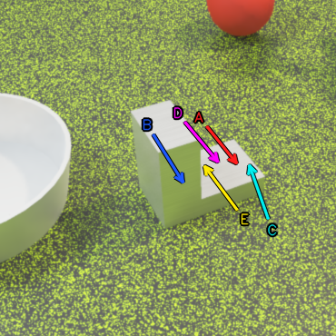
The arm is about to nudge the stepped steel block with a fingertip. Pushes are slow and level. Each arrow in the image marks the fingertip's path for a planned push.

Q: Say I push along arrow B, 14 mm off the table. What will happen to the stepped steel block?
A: It slides along with almost no turn.
